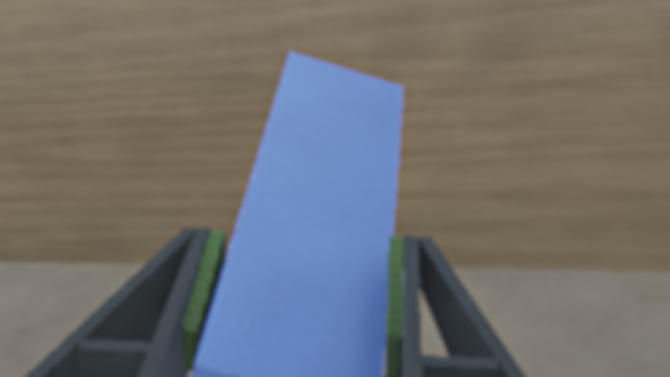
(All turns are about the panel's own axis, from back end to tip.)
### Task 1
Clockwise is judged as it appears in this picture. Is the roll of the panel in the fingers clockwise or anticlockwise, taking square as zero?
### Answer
clockwise
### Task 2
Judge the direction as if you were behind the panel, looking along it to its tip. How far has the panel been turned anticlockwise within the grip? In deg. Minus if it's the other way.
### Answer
-17
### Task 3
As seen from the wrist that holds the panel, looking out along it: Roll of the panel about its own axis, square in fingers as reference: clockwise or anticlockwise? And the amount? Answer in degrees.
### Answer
clockwise, 17 degrees
